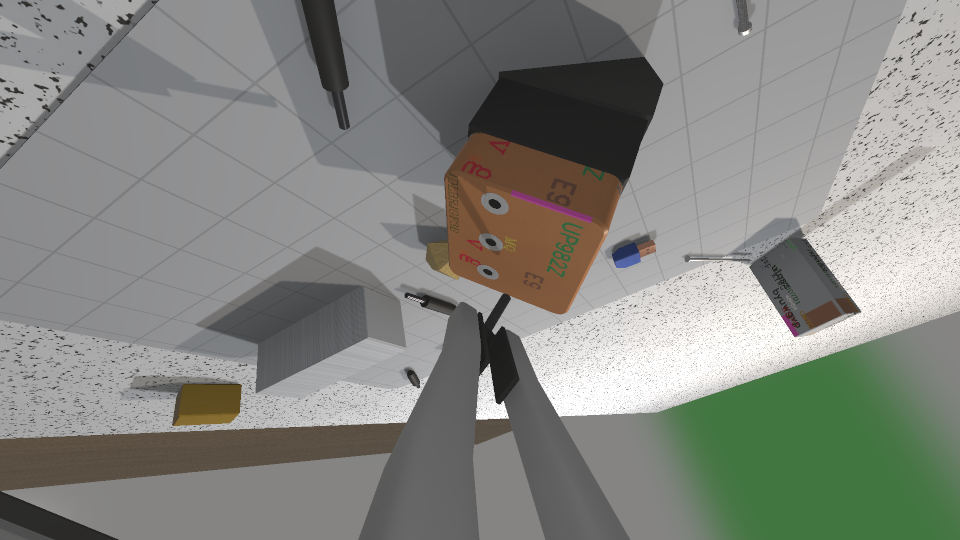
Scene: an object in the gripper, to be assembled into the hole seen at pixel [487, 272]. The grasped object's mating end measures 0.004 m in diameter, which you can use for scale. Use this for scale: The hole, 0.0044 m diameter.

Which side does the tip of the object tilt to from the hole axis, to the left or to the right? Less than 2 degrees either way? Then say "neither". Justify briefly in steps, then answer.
Tip at (507, 295)
10 mm back along its center line: (495, 315)
If it were straight, that would be at (497, 316)
The difference has a component of 2.9 px to the left
At about 2.57 px/mm, that's 2.9 / 2.57 = 1.1 mm
Its back end leans asin(1.1 / 10) = 6° that way, so its tip points to the right
So: Right
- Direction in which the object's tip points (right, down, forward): [0.50, -0.73, 0.47]
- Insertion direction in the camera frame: [0.39, -0.78, 0.49]
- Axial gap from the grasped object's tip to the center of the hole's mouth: 6.9 mm
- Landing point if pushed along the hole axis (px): (513, 282)
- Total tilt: 7 degrees
